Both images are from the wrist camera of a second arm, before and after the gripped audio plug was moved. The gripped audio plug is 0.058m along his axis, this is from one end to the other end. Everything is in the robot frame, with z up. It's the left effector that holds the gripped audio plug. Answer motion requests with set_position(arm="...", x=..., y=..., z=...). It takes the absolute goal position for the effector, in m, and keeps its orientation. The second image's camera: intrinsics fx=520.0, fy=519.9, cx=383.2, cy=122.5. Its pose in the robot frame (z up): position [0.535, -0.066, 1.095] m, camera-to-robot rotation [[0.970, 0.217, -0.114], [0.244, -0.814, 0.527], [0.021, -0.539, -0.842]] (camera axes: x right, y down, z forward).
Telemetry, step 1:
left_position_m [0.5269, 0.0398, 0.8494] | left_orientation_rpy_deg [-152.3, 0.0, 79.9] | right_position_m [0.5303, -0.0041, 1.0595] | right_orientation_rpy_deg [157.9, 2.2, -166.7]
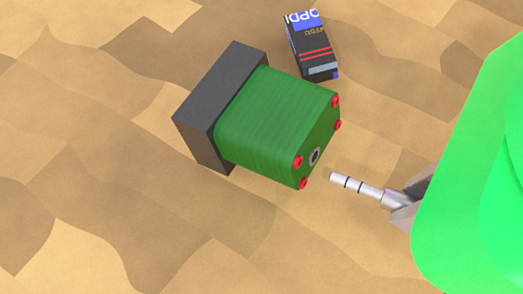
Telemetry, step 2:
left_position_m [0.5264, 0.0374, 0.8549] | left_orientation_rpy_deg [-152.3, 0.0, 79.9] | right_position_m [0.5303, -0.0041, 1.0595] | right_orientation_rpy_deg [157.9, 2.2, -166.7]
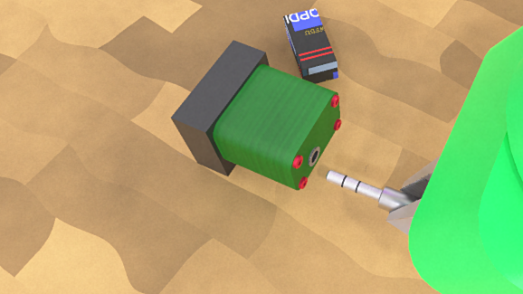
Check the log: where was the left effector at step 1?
[0.5269, 0.0398, 0.8494]
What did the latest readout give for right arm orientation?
[157.9, 2.2, -166.7]
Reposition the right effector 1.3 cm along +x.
set_position(arm="right", x=0.5433, y=-0.0041, z=1.0595)
